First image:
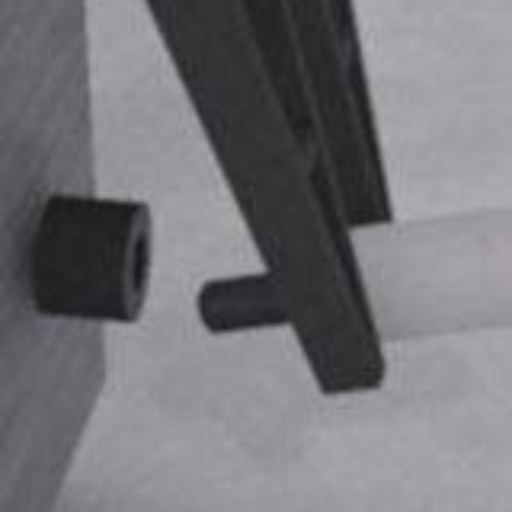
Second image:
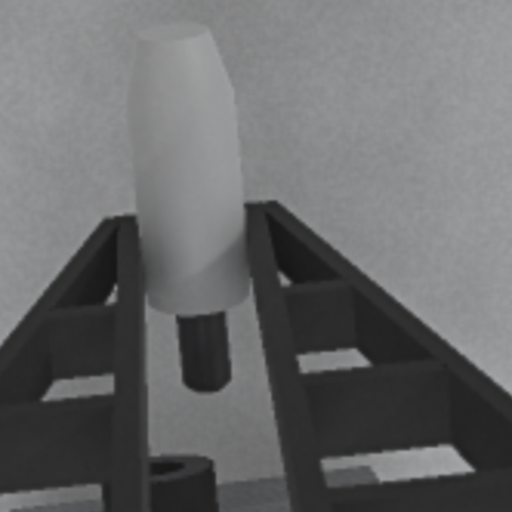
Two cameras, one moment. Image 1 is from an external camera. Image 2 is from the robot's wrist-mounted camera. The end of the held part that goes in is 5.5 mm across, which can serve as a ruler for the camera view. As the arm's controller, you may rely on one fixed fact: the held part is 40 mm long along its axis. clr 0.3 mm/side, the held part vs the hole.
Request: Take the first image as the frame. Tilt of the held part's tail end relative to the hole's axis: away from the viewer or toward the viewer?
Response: Toward

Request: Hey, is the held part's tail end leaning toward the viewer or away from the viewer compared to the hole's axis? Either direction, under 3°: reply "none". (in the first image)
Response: Toward

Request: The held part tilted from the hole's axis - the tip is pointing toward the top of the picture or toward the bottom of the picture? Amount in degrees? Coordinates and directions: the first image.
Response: Down, 12°

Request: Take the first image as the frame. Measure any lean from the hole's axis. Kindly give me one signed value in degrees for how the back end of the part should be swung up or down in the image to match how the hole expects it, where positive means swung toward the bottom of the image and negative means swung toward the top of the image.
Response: +12°

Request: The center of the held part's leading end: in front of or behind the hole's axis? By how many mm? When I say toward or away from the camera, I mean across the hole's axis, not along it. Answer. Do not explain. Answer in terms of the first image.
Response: In front, 5 mm

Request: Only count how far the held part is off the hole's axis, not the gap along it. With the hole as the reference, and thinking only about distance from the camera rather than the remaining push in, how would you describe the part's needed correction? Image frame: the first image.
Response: Further from the camera
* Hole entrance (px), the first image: (138, 262)
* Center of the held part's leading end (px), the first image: (203, 308)
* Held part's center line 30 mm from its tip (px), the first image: (488, 268)
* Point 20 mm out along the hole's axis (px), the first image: (325, 280)
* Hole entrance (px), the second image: (157, 469)
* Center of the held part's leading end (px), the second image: (208, 385)
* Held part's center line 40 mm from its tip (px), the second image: (173, 36)
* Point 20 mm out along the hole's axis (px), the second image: (138, 289)
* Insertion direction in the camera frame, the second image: [0.10, 0.99, 0.05]
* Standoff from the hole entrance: 8 mm
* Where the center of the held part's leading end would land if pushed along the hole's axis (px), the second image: (215, 461)
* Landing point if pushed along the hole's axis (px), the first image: (123, 300)
